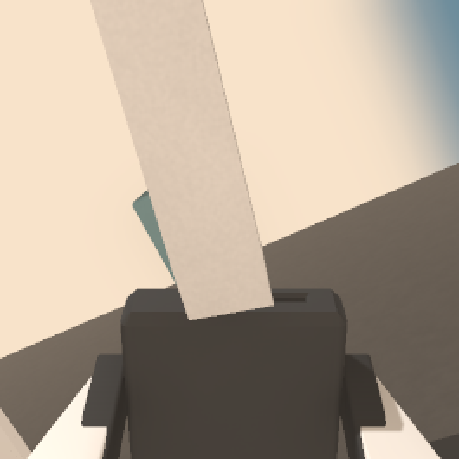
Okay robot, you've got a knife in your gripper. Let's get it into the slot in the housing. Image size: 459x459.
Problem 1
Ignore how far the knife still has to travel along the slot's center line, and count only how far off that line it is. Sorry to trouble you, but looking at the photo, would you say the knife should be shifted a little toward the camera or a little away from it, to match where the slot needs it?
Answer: away
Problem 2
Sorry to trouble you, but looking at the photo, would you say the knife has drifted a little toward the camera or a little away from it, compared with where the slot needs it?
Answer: toward
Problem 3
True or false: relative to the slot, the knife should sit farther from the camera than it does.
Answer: True
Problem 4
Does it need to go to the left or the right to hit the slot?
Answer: right
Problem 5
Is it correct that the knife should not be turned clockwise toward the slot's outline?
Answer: Yes
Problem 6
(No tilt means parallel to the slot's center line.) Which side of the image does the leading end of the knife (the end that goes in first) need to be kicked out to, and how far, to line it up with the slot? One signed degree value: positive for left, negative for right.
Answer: 14°
